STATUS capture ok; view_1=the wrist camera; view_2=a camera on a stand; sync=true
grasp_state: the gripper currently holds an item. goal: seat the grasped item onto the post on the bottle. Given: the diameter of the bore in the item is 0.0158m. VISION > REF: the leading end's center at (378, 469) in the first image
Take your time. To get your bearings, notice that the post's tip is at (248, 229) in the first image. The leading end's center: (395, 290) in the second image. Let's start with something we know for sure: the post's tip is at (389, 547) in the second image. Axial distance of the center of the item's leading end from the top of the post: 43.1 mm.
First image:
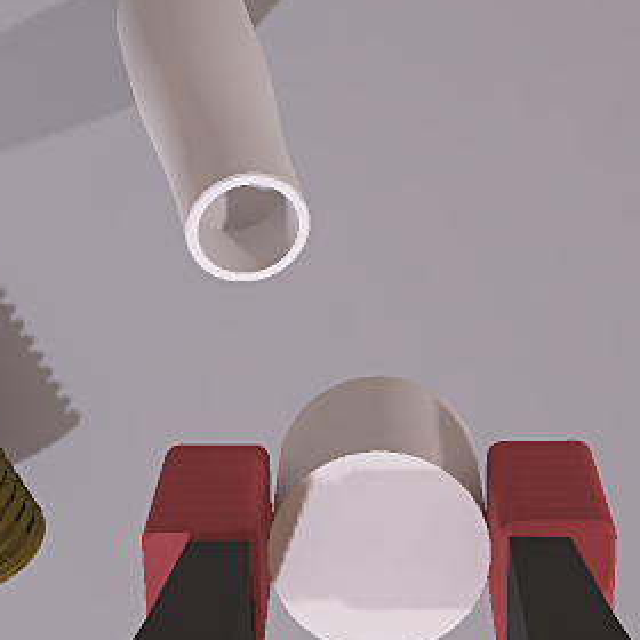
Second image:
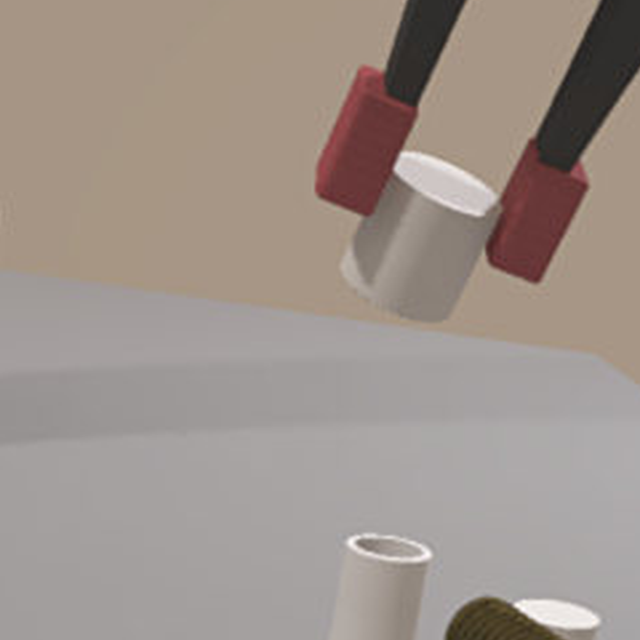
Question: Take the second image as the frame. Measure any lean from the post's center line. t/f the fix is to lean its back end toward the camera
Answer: false
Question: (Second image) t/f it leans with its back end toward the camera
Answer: true
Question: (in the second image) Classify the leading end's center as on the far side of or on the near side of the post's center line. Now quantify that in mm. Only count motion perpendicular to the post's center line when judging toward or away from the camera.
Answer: Far side, 1.2 mm
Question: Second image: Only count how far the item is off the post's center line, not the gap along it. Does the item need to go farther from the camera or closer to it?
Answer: Closer to the camera, by 1.2 mm.
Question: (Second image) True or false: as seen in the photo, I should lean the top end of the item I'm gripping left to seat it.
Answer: True
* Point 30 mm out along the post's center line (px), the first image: (297, 381)
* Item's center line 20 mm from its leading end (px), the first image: (379, 553)
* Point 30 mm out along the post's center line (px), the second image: (418, 374)
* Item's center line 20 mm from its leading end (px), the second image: (445, 185)
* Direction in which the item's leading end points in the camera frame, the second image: [-0.45, 0.80, 0.39]
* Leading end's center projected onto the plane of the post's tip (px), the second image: (355, 540)
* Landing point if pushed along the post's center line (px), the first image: (296, 240)
